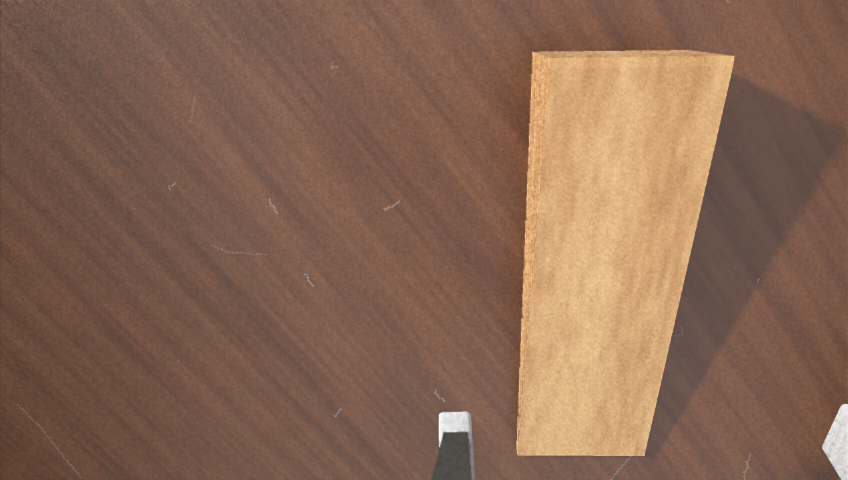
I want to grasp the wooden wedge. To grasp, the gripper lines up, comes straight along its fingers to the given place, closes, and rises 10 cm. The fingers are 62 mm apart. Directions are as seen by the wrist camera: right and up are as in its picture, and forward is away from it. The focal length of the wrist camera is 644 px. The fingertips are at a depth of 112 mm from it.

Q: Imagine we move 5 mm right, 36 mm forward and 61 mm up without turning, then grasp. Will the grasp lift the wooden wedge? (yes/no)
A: yes

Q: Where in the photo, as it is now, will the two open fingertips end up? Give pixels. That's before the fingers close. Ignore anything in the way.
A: (479, 124) and (750, 115)

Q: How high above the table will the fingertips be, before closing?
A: 12 mm
